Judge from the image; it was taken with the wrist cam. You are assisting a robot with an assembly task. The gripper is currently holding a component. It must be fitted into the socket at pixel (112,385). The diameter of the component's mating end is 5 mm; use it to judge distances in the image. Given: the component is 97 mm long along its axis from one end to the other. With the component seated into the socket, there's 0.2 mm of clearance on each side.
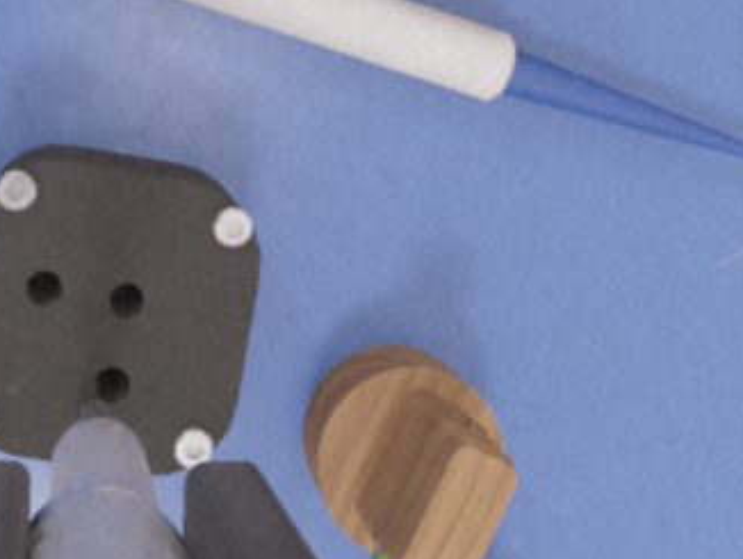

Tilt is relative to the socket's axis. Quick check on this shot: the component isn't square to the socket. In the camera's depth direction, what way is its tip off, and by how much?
Away from the camera, 9°
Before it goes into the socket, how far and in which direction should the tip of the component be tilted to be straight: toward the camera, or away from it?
9° toward the camera
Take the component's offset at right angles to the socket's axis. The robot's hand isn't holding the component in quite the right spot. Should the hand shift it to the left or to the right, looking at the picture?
It should shift it to the right.
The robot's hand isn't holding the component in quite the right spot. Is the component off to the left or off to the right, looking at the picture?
It's off to the left.
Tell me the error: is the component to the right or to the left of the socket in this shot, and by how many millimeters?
To the left, 3 millimeters
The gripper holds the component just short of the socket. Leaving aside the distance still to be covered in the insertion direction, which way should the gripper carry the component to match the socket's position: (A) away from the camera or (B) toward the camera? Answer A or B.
B
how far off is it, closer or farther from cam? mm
farther, 4 mm
